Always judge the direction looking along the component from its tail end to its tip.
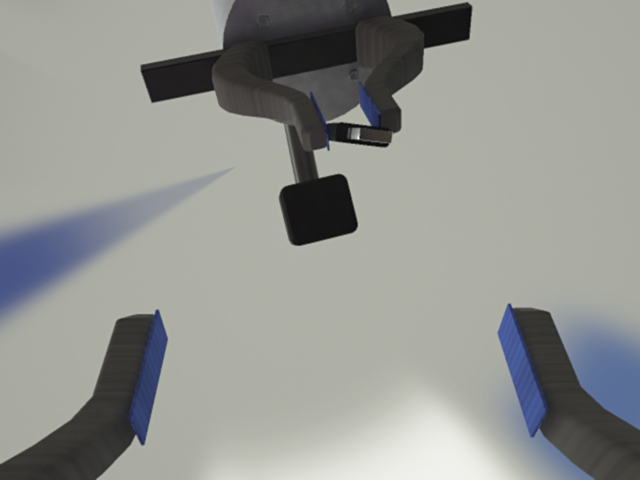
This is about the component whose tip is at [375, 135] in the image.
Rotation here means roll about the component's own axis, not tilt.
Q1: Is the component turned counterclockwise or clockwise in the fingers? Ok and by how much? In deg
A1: Counterclockwise, 18°
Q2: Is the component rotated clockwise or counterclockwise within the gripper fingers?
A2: Counterclockwise
